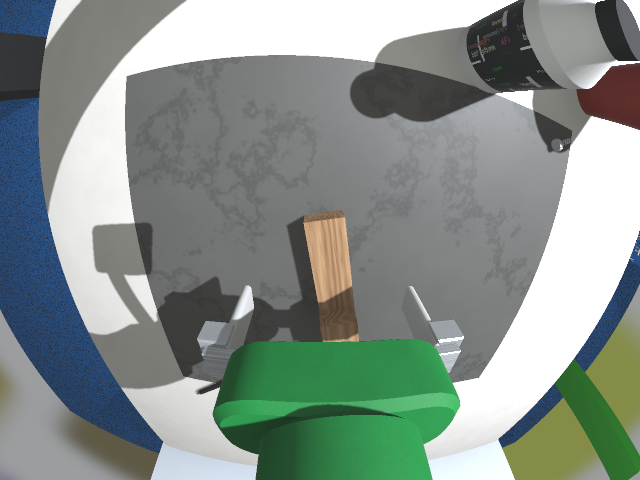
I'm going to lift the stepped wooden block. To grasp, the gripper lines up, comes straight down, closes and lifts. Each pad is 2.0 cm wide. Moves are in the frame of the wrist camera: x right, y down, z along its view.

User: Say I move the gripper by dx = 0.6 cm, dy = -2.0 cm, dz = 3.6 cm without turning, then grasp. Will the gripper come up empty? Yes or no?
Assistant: No

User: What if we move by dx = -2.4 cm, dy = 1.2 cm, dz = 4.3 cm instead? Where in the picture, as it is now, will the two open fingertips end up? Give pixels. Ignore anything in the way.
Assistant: (238, 299) and (356, 301)

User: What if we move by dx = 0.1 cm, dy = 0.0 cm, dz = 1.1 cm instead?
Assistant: (259, 294) and (400, 294)

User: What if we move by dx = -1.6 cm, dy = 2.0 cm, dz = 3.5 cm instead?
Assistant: (245, 311) and (367, 313)
